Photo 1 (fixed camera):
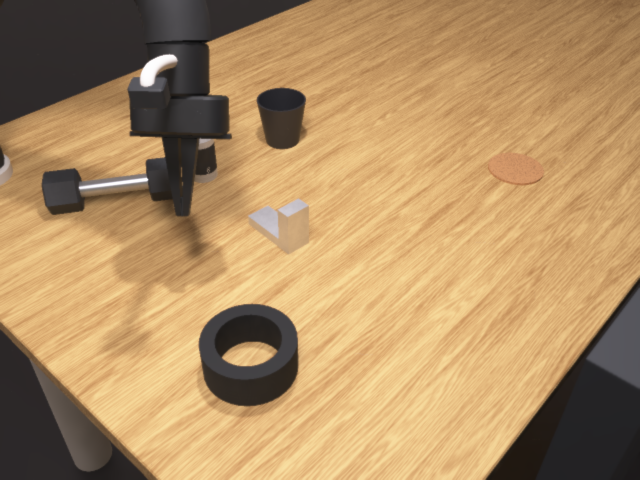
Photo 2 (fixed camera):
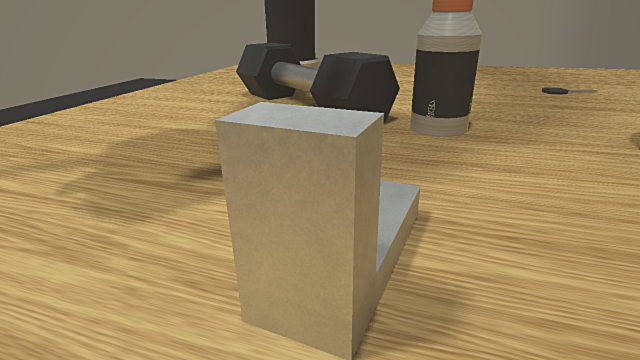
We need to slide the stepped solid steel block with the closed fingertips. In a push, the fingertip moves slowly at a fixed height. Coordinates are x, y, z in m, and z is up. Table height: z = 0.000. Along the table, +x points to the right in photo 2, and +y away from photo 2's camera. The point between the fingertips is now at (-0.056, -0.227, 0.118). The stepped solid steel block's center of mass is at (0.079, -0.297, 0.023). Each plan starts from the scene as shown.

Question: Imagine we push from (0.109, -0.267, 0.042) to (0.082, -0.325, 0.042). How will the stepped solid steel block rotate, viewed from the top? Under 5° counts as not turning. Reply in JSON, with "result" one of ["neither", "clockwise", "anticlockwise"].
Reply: {"result": "clockwise"}

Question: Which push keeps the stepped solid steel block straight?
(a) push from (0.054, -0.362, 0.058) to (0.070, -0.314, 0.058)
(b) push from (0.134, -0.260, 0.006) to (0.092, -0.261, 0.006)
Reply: (a)

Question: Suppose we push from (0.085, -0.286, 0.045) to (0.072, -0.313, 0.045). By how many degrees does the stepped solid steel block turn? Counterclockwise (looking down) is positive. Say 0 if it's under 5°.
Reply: 0

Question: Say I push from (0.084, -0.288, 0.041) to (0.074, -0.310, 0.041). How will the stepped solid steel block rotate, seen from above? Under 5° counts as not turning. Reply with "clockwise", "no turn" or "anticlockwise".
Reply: no turn

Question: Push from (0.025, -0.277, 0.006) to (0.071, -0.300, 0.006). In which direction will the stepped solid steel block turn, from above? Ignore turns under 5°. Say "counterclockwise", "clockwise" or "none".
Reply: counterclockwise

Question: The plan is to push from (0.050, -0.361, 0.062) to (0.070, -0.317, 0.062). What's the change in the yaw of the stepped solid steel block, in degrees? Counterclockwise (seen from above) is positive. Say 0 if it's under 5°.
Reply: 0

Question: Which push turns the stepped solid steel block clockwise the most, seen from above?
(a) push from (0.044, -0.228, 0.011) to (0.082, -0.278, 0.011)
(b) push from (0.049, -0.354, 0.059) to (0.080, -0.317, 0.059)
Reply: (a)
